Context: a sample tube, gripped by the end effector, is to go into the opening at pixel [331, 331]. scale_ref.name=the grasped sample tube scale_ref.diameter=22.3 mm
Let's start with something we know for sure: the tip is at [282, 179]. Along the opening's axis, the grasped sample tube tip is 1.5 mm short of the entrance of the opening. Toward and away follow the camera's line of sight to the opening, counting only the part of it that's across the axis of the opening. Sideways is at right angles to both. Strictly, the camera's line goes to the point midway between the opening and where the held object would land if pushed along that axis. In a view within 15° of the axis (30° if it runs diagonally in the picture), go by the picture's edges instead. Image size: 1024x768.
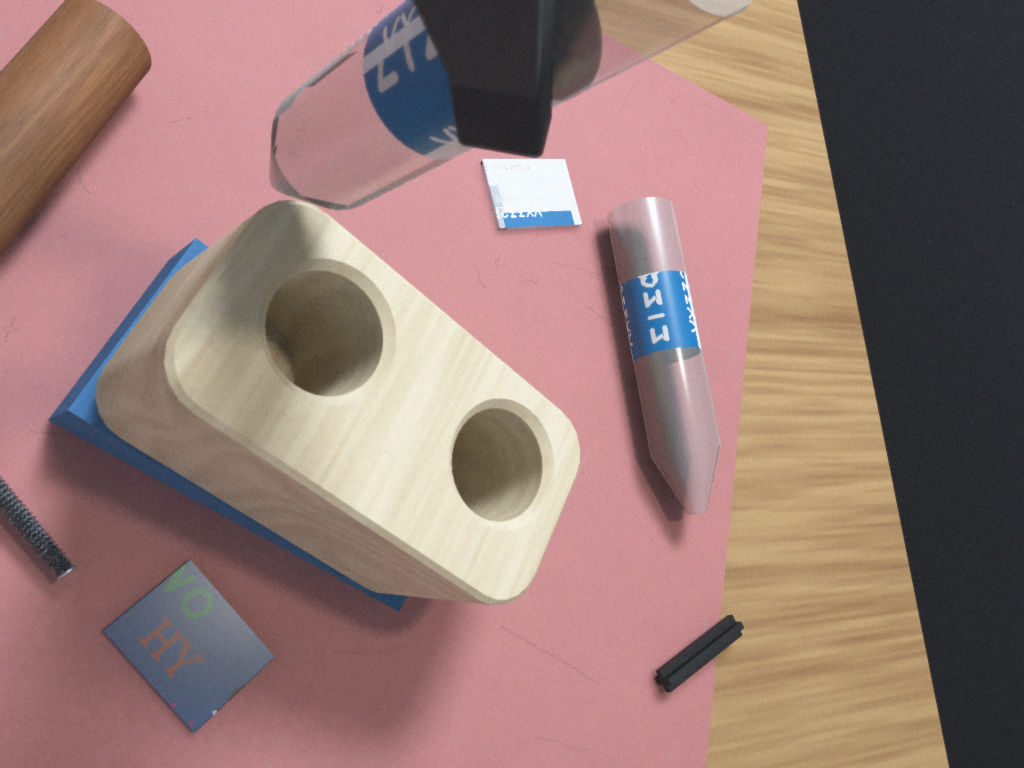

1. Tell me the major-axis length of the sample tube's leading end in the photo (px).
30
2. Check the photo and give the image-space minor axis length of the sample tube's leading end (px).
24
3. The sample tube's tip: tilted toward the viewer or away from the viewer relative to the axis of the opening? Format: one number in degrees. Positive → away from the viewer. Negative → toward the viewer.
0.0
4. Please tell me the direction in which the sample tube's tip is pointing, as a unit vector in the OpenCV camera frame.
[-0.63, 0.10, 0.77]
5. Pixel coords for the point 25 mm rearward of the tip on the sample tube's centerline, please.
[344, 139]
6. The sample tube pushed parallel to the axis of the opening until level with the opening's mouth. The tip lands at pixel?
[279, 182]
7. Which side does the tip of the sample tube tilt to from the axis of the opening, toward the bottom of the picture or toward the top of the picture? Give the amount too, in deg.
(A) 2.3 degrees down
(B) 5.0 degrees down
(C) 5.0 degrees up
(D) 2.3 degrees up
D
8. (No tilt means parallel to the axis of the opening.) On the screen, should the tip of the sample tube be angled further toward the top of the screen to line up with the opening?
No
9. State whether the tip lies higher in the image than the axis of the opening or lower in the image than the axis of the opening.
Higher
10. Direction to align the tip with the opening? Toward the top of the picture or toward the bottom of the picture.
Down
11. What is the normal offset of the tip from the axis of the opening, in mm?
30.9
